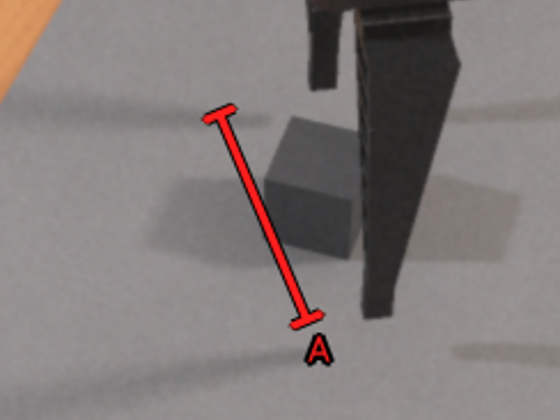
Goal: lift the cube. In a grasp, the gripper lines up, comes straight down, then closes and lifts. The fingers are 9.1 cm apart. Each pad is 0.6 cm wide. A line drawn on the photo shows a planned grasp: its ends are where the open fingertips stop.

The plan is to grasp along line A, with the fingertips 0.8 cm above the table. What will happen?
It slips out as the fingers close.
